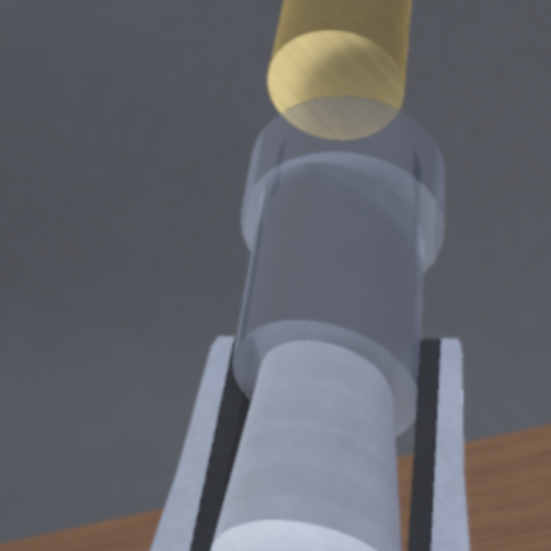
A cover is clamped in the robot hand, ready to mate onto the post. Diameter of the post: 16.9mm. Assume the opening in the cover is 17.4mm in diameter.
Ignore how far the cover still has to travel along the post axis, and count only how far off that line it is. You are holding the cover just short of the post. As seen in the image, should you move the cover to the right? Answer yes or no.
No
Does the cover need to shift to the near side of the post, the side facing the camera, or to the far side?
near
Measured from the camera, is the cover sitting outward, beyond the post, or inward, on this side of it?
Outward
